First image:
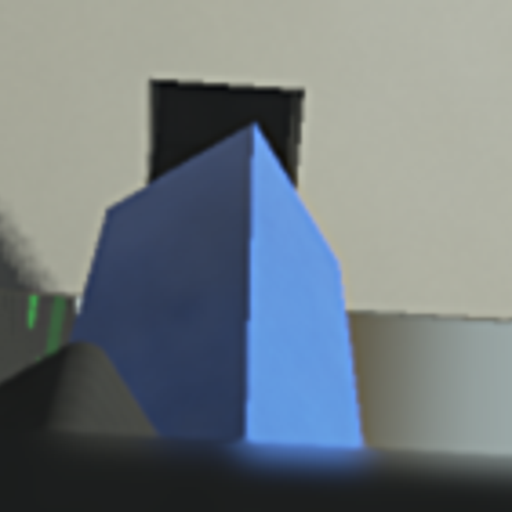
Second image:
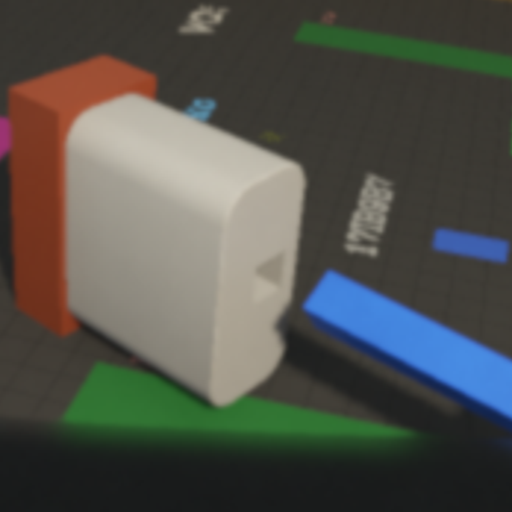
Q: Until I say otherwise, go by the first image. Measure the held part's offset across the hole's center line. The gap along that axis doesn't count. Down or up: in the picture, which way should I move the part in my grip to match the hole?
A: up

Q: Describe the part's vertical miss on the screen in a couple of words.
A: Too far down

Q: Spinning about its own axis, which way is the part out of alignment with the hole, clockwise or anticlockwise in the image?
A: It's out anticlockwise.
